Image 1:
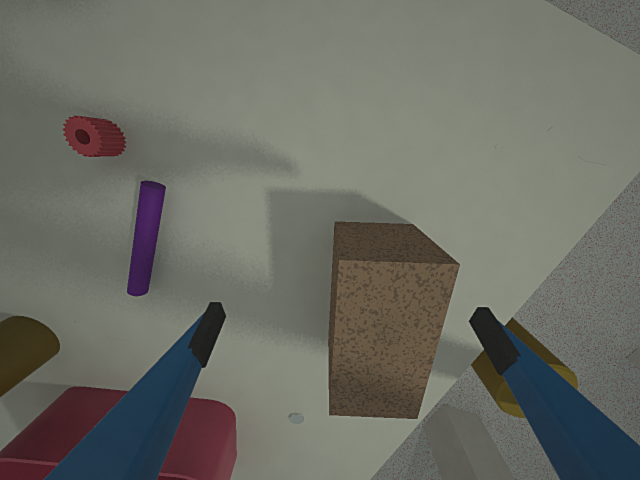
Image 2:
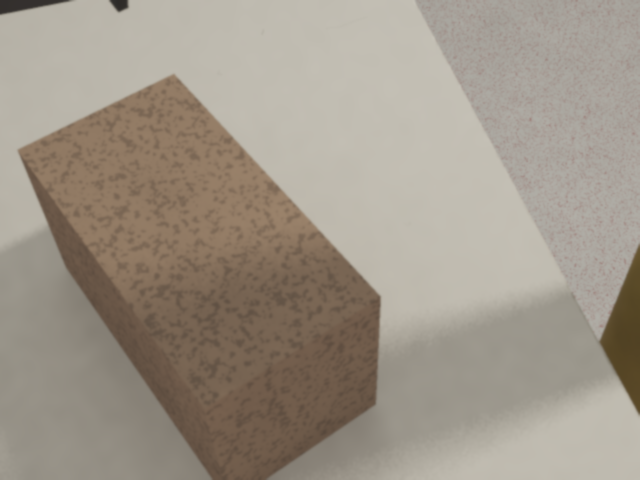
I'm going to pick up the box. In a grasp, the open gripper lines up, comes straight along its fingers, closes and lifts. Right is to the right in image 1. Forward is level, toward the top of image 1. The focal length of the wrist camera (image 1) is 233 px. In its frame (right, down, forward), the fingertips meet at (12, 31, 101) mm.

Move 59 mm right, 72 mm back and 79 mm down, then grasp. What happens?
A finger hits the box on the way in.
